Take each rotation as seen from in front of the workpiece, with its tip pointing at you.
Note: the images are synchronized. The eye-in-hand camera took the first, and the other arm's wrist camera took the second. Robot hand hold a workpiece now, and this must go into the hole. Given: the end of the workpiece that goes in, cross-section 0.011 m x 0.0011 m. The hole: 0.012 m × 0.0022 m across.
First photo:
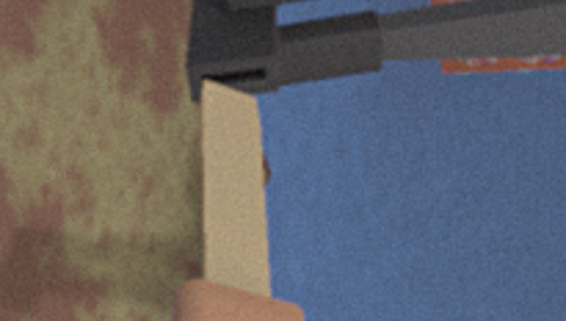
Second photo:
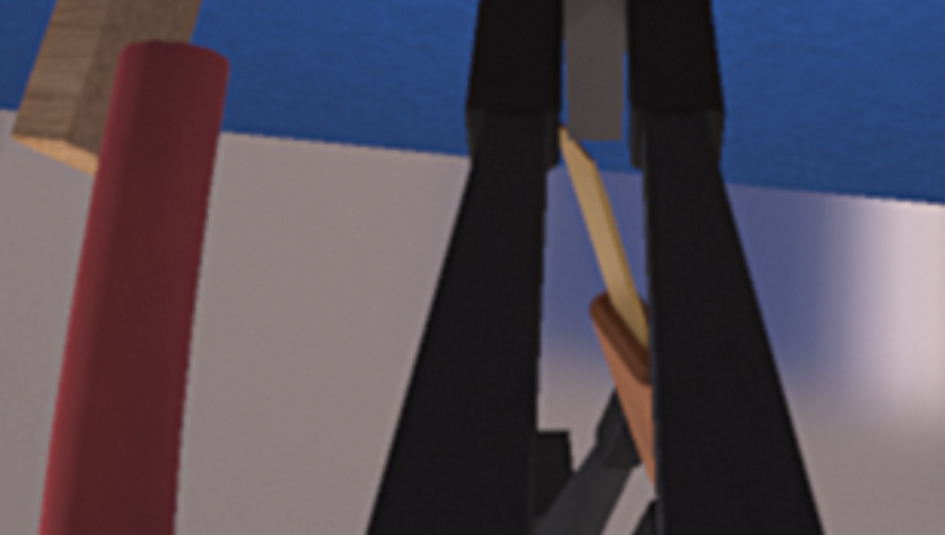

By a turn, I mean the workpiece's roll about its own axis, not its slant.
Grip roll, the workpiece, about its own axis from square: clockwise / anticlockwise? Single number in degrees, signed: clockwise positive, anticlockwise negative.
-24.0
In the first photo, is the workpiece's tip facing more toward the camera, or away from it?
away
